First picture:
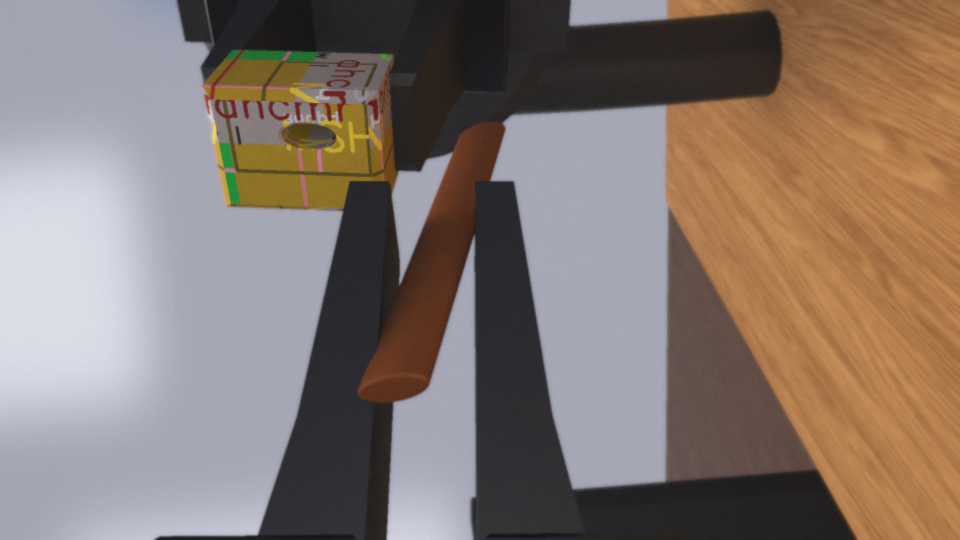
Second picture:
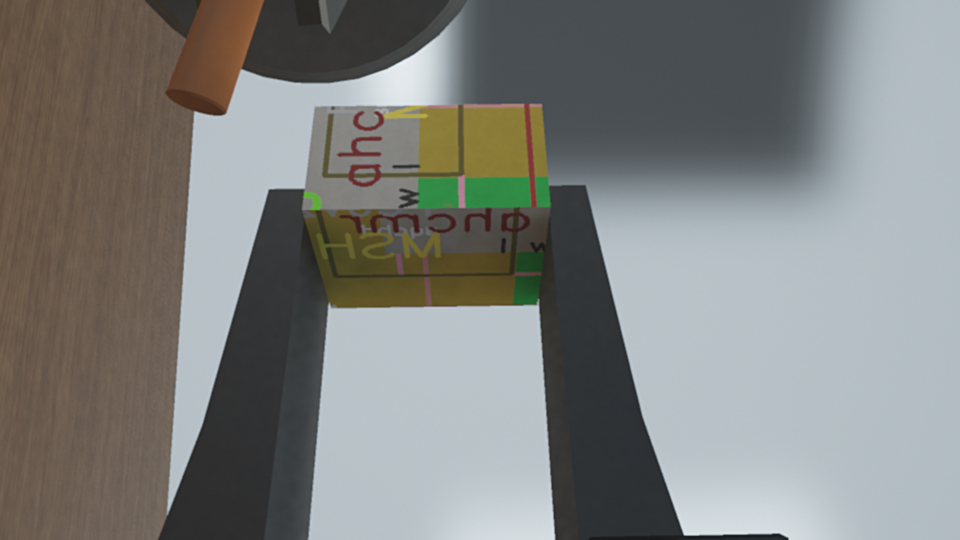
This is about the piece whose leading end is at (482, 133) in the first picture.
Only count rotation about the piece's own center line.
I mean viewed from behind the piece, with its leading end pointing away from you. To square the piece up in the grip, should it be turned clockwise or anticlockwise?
clockwise
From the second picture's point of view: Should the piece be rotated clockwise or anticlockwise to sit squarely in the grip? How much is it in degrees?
anticlockwise, 24 degrees
